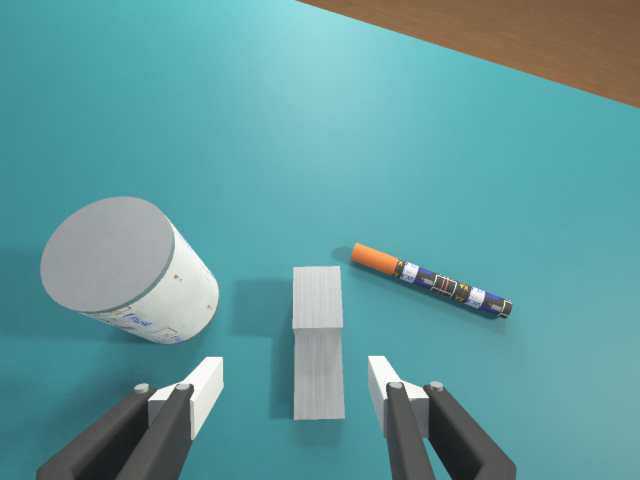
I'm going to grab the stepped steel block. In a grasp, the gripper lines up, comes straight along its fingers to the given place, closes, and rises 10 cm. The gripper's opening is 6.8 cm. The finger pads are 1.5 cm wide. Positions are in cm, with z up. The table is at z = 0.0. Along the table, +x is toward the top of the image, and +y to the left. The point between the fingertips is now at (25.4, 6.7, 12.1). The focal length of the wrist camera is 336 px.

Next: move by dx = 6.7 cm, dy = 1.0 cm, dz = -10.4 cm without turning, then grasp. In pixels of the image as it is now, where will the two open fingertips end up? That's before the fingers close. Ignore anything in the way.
(252, 297) and (333, 297)

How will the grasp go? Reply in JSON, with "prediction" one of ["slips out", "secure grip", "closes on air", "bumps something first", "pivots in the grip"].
{"prediction": "bumps something first"}

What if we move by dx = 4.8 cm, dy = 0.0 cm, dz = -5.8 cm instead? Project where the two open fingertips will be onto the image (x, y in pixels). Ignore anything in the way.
(253, 304) and (351, 304)

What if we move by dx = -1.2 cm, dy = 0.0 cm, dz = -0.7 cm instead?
(223, 402) and (367, 401)
